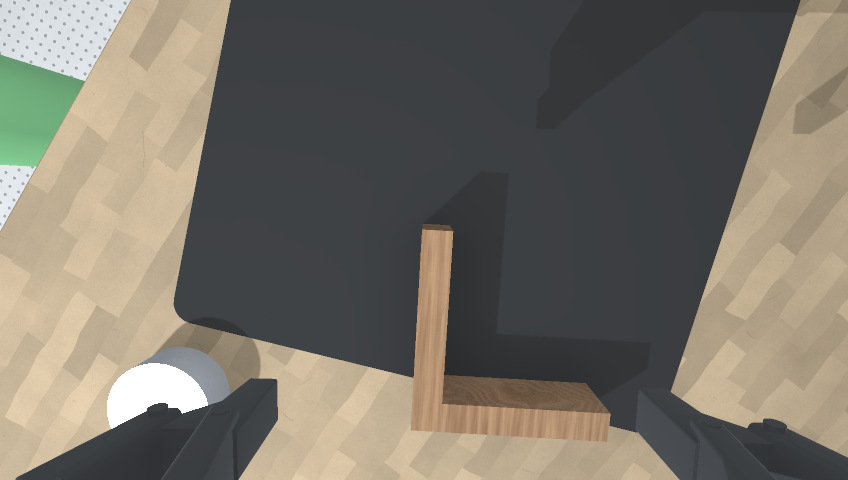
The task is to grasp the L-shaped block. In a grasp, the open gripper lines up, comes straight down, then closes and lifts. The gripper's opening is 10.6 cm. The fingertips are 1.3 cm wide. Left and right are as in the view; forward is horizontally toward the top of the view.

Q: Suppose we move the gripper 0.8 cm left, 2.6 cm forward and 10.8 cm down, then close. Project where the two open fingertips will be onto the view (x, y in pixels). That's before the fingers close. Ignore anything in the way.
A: (329, 257) and (529, 262)

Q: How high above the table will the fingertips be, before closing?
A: 1.0 cm

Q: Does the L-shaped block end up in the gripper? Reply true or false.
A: true
